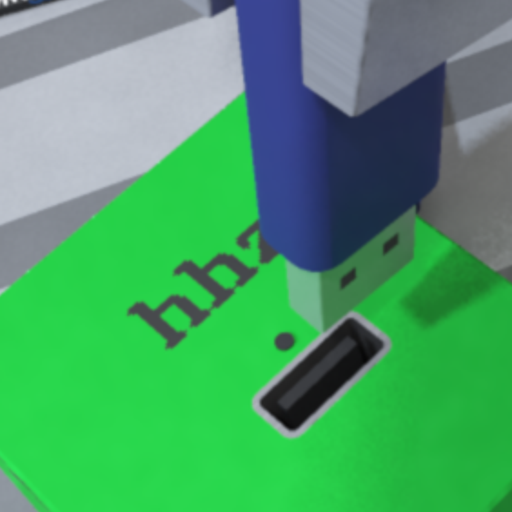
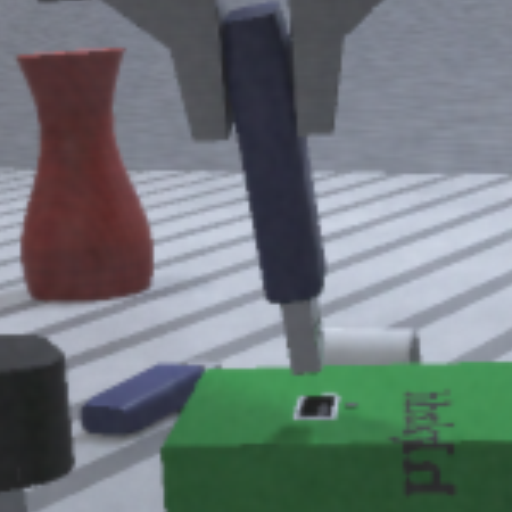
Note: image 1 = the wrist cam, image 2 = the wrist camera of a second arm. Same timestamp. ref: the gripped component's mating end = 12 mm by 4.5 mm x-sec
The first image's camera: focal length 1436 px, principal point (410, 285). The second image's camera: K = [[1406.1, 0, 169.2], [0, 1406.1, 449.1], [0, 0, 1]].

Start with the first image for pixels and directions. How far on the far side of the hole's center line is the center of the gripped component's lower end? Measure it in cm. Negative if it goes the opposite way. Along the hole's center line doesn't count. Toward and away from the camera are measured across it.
+0.24
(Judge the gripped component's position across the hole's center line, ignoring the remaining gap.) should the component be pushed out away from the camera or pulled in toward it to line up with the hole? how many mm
pulled in toward the camera, 2.4 mm
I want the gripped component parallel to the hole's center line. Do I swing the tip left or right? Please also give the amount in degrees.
9 degrees right
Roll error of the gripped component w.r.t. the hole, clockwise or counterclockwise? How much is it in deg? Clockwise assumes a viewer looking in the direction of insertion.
0 degrees
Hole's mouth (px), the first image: (322, 373)
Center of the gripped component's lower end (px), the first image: (352, 282)
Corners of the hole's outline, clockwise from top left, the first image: (256, 402), (350, 315), (387, 344), (292, 434)
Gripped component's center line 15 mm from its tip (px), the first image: (350, 181)
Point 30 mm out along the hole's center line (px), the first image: (248, 187)
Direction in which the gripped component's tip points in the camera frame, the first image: [-0.02, 0.56, 0.83]
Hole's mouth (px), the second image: (316, 407)
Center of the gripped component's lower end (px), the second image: (309, 360)
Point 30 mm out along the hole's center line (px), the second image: (309, 218)
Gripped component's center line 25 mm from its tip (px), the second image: (283, 201)
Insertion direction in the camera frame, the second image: [0.07, 0.95, 0.30]
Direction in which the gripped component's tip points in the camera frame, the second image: [0.19, 0.90, 0.40]
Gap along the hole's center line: 0.93 cm
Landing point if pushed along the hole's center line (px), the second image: (311, 418)
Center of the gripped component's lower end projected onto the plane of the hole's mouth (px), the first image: (369, 334)
